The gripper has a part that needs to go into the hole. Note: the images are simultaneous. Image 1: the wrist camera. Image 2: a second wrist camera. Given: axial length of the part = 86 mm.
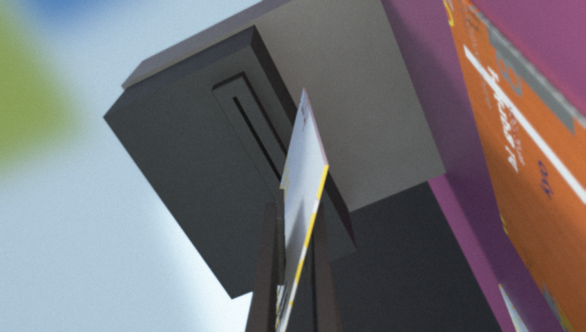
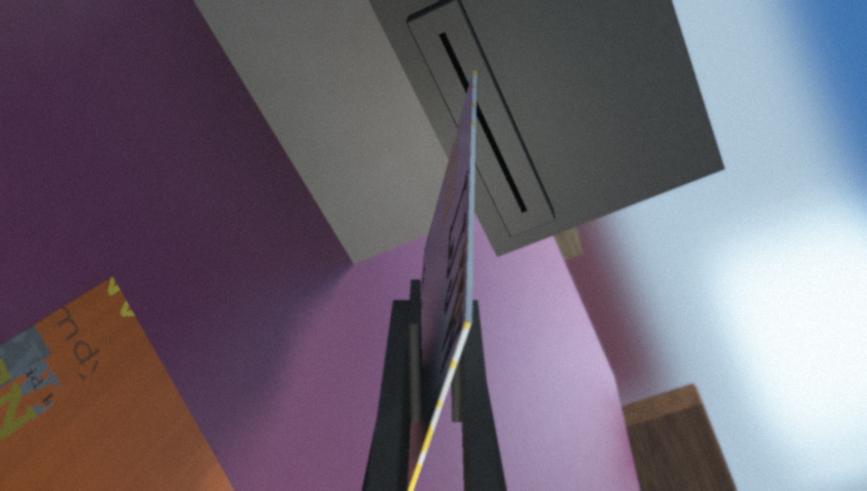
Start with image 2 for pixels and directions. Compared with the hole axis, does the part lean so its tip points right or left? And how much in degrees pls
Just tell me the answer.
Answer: right, 1°
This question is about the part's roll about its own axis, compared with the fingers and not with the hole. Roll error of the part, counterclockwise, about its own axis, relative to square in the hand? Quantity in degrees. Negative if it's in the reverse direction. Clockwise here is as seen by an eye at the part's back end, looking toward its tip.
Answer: -13
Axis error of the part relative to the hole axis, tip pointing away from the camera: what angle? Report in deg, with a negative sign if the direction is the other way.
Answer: -8
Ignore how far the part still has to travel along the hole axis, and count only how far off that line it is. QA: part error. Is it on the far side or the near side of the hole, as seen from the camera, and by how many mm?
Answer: Far side, 5.5 mm
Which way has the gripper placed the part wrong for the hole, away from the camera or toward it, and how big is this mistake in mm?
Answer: Away from the camera, 5.5 mm.
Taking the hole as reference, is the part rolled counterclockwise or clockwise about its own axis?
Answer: clockwise
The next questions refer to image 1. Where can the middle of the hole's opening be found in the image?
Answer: [265, 153]
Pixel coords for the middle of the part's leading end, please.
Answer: [288, 154]
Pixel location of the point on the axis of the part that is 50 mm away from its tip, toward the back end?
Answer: [293, 207]
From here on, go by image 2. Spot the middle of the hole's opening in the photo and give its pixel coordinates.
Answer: [485, 127]
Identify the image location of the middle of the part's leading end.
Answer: [448, 167]
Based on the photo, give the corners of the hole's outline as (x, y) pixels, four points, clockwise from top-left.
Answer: [439, 36], [445, 33], [527, 209], [521, 211]
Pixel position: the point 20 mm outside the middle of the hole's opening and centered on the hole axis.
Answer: [487, 157]
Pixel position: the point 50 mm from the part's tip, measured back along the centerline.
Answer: [438, 295]
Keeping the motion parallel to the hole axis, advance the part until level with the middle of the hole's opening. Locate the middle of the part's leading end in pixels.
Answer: [449, 147]
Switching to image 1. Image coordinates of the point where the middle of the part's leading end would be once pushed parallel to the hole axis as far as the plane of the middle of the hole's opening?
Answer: [288, 140]
